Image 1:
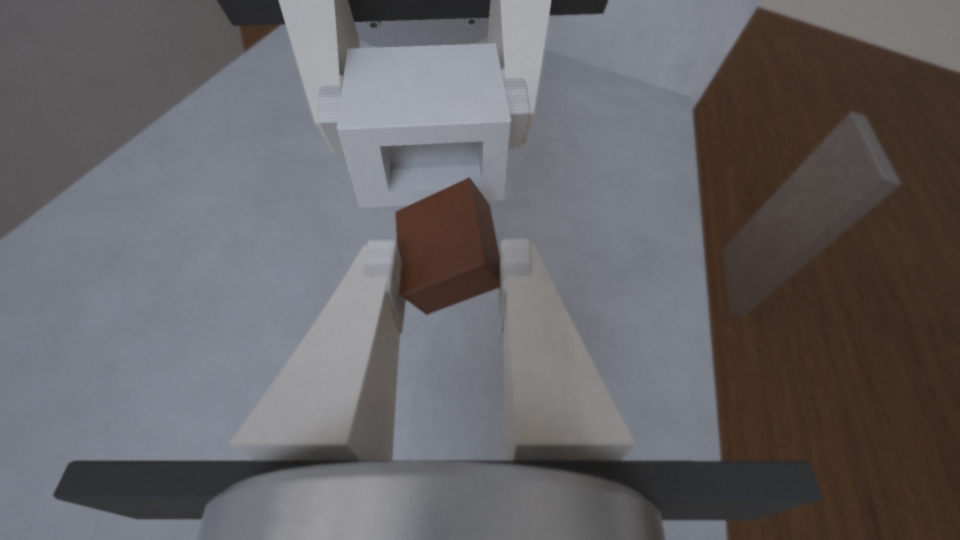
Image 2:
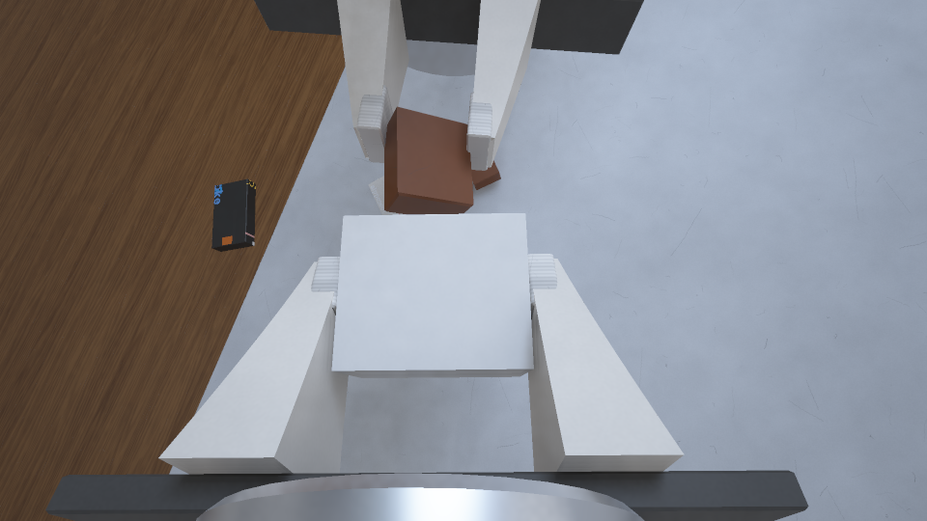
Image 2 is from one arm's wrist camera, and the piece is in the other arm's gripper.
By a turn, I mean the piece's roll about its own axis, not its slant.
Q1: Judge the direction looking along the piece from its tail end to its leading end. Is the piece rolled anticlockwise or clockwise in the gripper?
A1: Anticlockwise
